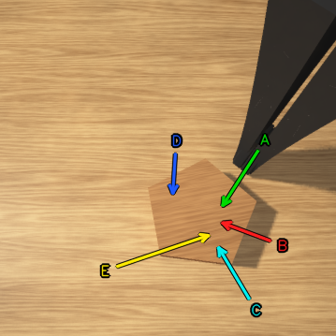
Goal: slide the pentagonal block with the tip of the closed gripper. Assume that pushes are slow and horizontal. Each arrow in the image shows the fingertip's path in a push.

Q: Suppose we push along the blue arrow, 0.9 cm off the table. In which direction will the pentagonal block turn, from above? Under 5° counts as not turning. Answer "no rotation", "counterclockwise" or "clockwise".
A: counterclockwise
